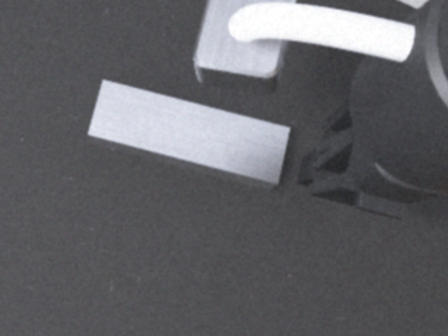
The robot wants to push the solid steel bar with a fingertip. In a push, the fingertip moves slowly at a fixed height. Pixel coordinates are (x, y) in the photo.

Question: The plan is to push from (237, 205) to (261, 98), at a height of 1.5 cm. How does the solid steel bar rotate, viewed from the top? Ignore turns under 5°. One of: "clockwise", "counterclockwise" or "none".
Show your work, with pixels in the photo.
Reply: In the photo, it goes mostly up.
The center of mass is at (186, 135).
The push's line passes right of the center of mass.
Pushing up, right of the center of mass, turns it counterclockwise.
Answer: counterclockwise
